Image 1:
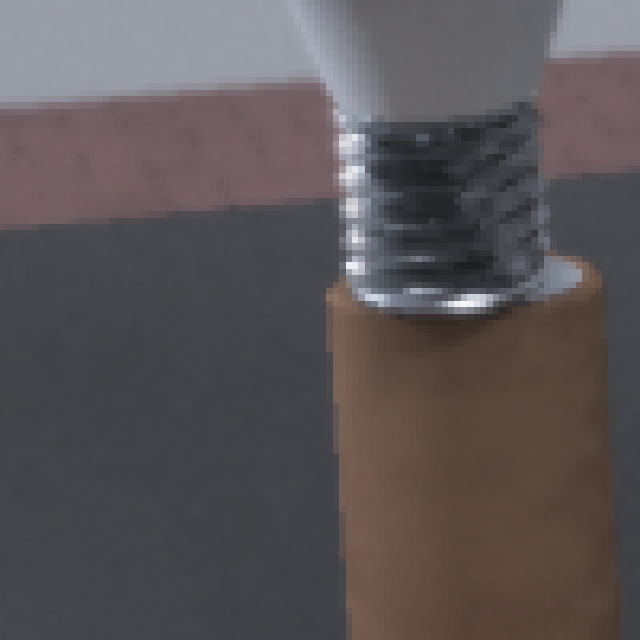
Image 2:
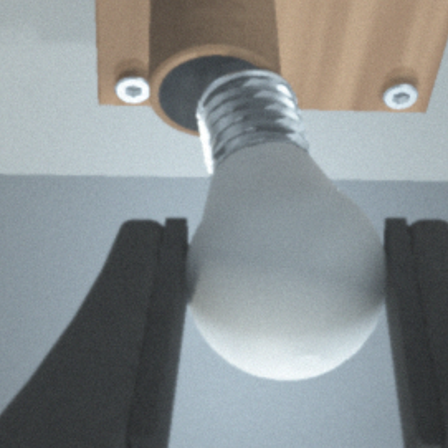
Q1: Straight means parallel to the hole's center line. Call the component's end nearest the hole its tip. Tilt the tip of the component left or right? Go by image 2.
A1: Right
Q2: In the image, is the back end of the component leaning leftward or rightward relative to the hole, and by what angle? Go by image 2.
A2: Rightward, 7°
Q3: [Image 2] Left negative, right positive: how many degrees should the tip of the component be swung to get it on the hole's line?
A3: 7°
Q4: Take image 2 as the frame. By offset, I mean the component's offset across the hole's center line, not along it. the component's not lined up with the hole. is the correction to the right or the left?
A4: to the left
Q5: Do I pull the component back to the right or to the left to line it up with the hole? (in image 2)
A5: left
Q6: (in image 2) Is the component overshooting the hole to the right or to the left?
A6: right
